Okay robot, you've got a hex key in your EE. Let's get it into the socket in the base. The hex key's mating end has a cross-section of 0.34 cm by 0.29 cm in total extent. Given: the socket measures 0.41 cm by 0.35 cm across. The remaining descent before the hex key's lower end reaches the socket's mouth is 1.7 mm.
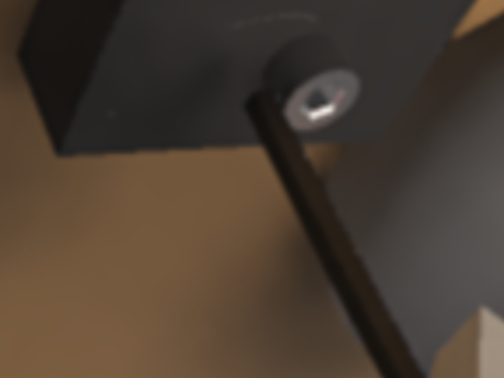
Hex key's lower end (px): x=259, y=99
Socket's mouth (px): x=322, y=100
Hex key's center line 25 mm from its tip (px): x=383, y=339
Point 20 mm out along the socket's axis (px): x=424, y=268
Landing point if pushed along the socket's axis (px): x=251, y=85

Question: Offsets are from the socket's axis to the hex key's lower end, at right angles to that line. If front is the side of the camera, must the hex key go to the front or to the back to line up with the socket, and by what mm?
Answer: To the back, 7.9 mm.

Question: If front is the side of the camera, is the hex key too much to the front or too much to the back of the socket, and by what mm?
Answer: Too much to the front, 7.9 mm.

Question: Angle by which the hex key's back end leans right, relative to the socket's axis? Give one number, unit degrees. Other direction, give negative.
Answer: -2

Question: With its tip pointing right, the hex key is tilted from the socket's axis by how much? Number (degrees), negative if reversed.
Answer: 2

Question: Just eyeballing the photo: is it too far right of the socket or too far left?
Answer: It's too far left.

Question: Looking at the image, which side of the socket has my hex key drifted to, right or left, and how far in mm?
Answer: Left, 4.8 mm

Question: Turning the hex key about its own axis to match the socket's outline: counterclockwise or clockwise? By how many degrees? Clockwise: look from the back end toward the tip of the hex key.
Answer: Can't tell exactly from this view: probably between 22 degrees clockwise and 19 degrees counterclockwise. A closer look or another angle would help.
